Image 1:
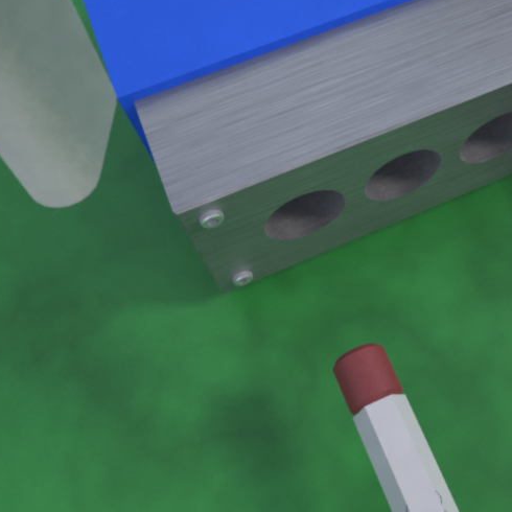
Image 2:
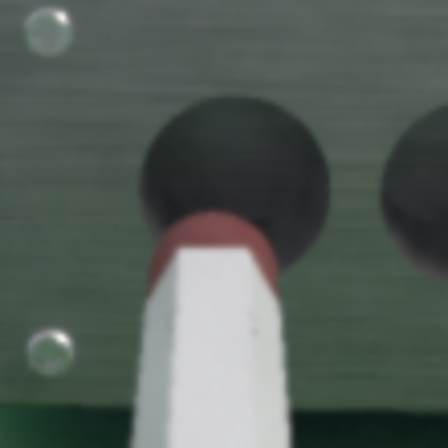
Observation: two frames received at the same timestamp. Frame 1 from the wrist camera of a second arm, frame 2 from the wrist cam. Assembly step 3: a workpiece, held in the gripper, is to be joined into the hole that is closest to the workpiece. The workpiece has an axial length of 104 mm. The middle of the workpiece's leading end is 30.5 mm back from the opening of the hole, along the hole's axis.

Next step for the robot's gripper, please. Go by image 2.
It's lined up and straight, so push it straight in.
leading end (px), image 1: [356, 354]
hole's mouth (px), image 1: [305, 215]
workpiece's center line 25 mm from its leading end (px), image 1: [413, 484]
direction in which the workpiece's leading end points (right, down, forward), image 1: [-0.41, -0.80, 0.43]
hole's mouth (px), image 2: [235, 190]
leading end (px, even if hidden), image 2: [213, 272]
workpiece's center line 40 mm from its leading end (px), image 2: [211, 414]
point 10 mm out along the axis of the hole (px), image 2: [235, 215]
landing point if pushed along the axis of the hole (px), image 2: [214, 191]
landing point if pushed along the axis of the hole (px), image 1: [296, 219]
